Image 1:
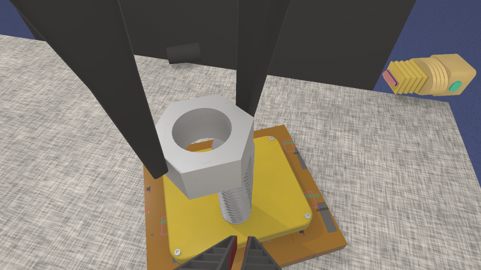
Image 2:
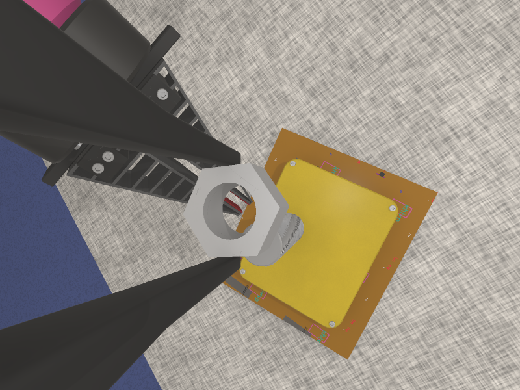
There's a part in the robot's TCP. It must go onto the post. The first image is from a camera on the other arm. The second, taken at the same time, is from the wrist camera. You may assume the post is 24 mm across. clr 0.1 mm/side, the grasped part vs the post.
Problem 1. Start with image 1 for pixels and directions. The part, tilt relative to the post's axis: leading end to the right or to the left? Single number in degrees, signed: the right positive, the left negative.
+0.3
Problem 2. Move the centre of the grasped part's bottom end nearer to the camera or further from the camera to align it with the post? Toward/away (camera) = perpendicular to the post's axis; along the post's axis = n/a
Further
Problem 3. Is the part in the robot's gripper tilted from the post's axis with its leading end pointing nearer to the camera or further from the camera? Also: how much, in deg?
0.2° further
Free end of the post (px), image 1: (232, 144)
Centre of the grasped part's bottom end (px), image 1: (207, 157)
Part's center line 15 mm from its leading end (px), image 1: (203, 137)
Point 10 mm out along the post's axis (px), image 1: (232, 132)
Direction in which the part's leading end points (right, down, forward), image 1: [0.01, 0.65, 0.76]
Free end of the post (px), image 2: (260, 244)
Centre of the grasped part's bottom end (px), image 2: (245, 209)
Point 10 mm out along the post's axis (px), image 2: (254, 248)
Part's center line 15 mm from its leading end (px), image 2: (233, 210)
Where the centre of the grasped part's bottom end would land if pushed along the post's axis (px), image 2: (251, 208)
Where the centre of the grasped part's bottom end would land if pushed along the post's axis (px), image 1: (209, 170)
